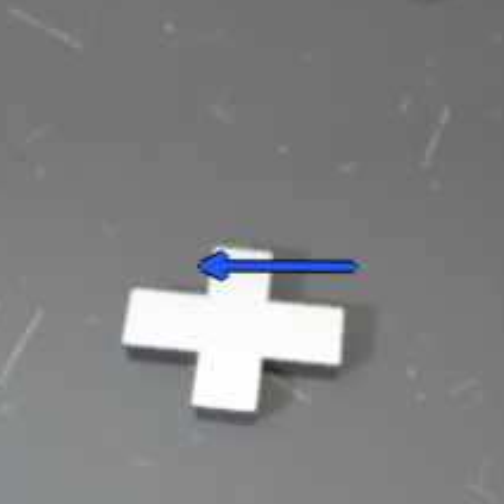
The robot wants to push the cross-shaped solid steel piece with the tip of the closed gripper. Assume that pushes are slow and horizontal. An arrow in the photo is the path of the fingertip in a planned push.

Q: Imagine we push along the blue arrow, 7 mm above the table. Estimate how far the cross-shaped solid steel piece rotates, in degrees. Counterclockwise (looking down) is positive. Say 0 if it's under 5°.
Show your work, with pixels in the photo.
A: The push goes from (352, 266) to (204, 265).
In the photo, it goes mostly left.
The center of mass is at (234, 335).
The push's line passes above the center of mass.
Pushing left, above the center of mass, turns it counterclockwise.
Answer: 40
